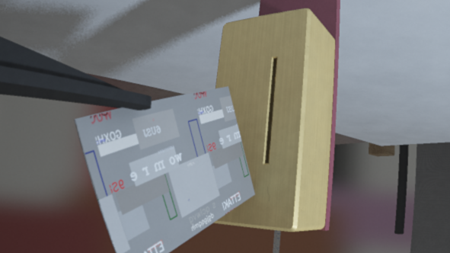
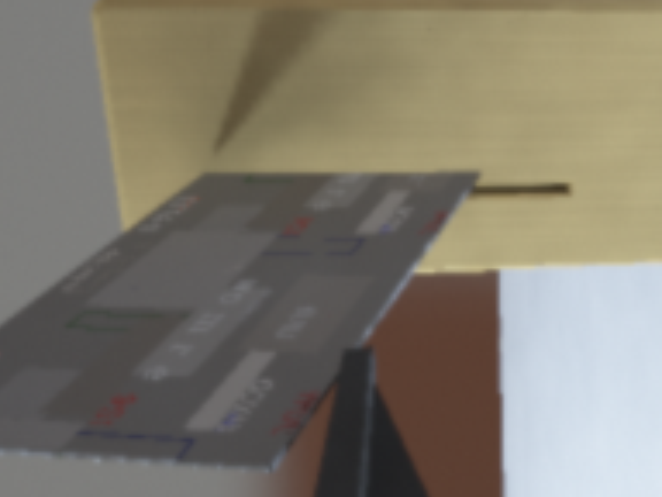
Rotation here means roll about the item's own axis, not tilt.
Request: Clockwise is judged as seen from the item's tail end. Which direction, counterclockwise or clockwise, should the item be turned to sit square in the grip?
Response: clockwise

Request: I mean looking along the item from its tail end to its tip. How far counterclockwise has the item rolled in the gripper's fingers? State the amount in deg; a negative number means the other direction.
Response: 5

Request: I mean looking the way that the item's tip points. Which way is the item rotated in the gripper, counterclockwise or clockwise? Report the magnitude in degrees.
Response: counterclockwise, 5°
